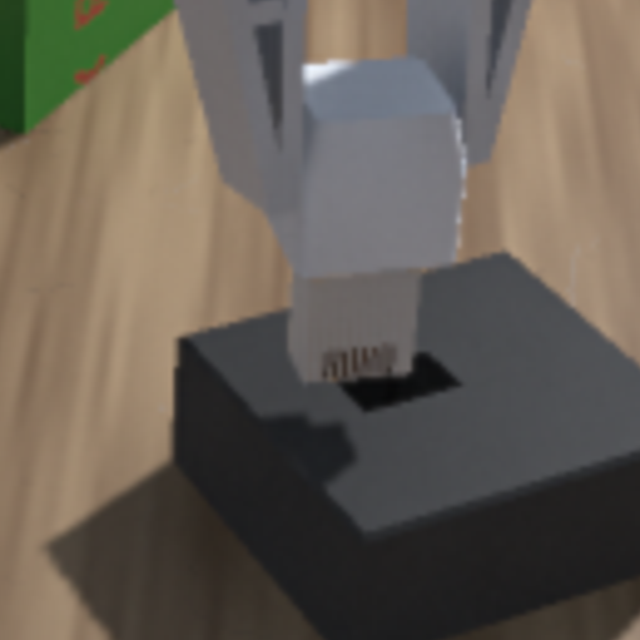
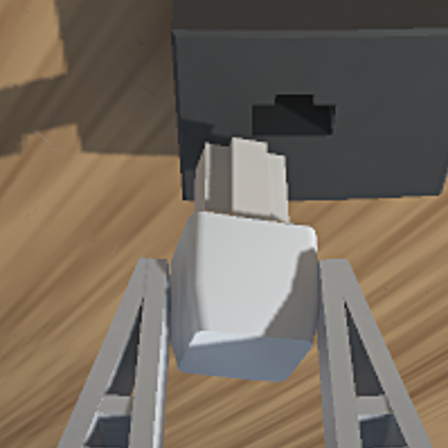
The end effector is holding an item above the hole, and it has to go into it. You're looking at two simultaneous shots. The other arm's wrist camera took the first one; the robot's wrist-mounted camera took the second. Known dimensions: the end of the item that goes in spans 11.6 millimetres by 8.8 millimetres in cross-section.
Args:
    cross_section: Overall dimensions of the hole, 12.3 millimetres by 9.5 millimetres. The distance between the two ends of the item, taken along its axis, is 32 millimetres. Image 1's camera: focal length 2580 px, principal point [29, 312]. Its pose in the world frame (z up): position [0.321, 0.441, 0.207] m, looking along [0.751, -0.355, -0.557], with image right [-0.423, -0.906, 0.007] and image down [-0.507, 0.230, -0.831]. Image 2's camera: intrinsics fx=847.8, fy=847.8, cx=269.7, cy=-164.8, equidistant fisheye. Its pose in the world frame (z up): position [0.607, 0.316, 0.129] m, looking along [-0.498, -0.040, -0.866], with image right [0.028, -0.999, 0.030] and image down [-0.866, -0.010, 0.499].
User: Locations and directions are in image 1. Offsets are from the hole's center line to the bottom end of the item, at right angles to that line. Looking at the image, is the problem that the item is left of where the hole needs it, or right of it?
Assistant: It's left of it.

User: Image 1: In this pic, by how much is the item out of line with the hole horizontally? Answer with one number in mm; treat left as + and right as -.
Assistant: +5 mm

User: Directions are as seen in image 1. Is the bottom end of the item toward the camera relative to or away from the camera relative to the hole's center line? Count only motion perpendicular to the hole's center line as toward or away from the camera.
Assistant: Toward

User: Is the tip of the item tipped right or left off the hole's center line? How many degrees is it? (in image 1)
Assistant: Right, 0.5°

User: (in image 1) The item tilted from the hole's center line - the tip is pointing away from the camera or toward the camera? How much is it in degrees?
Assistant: Toward, 1.7°

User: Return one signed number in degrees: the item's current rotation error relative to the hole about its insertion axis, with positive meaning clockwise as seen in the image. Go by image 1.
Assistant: 15.0
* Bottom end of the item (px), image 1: [348, 363]
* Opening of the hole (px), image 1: [396, 381]
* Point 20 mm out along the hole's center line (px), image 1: [413, 224]
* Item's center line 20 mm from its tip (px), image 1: [362, 197]
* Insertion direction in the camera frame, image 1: [-0.01, 0.83, 0.56]
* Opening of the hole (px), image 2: [293, 120]
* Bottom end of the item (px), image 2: [239, 162]
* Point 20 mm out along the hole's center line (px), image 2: [300, 231]
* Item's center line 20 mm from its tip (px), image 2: [241, 276]
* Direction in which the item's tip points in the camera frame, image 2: [-0.04, -0.47, 0.88]
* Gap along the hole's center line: 6 mm
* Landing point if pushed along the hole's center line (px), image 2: [239, 130]
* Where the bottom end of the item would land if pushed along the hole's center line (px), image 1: [344, 410]
